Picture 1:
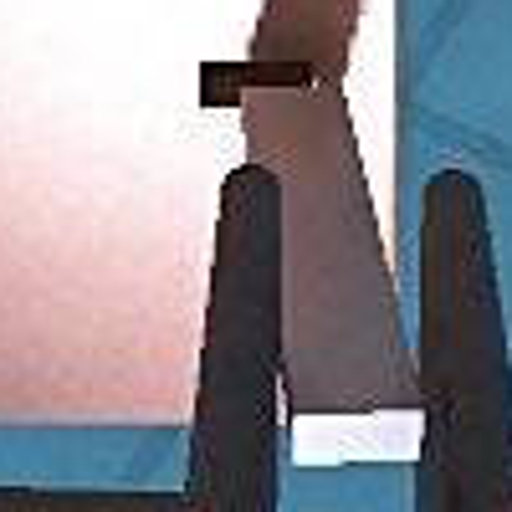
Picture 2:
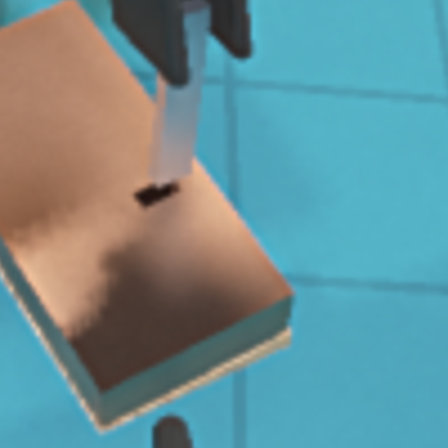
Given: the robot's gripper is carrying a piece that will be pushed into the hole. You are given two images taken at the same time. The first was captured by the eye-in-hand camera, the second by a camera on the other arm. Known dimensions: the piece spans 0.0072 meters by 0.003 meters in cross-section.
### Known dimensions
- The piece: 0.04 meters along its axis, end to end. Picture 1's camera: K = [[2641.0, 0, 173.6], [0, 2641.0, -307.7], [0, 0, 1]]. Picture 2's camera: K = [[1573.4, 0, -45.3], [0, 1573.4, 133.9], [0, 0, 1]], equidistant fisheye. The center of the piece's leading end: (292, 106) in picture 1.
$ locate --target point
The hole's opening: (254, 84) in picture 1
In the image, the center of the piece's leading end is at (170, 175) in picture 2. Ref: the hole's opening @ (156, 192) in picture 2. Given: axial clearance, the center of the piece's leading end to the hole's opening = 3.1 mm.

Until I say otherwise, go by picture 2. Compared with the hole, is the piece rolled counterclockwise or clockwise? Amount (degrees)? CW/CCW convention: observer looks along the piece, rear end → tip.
clockwise, 1 degree

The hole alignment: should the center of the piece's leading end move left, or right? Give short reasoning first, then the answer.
Tip at (170, 175), hole at (156, 192)
Gap along the axis ≈ 3.1 mm
Pushed straight in, it lands at (169, 185)
Its miss has a component of 12.2 px right
Scale that way ≈ 5.63 px/mm
Offset = 12.2 / 5.63 = 2.2 mm
So: left

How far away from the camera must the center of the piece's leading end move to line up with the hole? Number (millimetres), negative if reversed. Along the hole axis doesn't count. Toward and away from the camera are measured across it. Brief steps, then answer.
Picture 2: tip at (170, 175), hole at (156, 192)
Picture 1: tip at (292, 106), hole at (254, 84)
Let g be the gap along the axis, d the offset away from picture 2's camera, and s the offset to the right in picture 2
s ≈ 2.2 mm
In picture 2 it looks 3.0 mm out along the axis: 0.56 g + 0.83 d - 0.01 s = 3.0
In picture 1 it looks 1.3 mm out along the axis: 0.53 g - 0.74 d + 0.42 s = 1.3
Solving: g = 3.0 mm, d = 1.6 mm
So: -1.6

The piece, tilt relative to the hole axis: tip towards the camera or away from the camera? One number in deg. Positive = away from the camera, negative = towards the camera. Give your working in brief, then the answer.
Tip at (170, 175)
30 mm back along its center line: (183, 51)
If it were straight, that would be at (174, 68)
The difference has a component of 18.7 px away from the camera
At about 4.82 px/mm, that's 18.7 / 4.82 = 3.9 mm
Its rear end leans asin(3.9 / 30) = 7° that way, so its tip points towards the camera
So: -7

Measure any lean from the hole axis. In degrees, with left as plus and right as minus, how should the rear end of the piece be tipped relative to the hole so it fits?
+2°
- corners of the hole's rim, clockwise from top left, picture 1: (197, 61), (311, 61), (311, 107), (199, 107)
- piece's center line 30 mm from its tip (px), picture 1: (340, 342)
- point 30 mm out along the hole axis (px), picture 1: (241, 349)
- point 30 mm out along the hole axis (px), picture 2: (160, 87)
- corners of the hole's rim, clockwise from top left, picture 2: (132, 193), (170, 175), (181, 190), (143, 209)
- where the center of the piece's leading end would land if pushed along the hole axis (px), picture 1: (293, 82)

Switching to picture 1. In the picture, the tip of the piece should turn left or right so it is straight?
right

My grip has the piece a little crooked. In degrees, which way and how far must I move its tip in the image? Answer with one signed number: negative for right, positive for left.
-6°
